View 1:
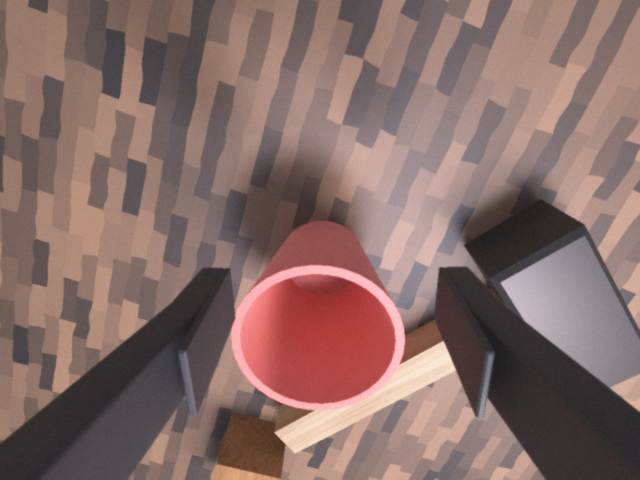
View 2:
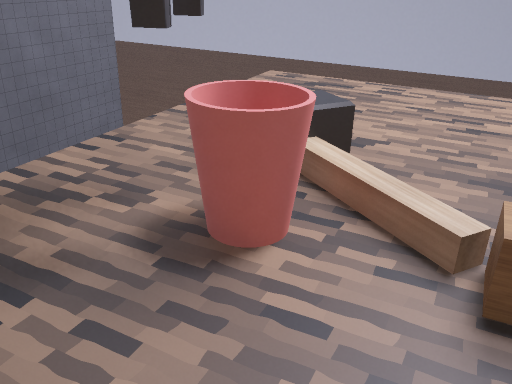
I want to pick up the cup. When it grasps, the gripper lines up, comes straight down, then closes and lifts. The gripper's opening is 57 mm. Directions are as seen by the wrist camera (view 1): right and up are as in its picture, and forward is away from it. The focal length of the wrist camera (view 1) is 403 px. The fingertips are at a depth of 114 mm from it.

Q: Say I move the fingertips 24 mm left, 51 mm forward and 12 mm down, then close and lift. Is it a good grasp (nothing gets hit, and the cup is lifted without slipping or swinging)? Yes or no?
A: Yes
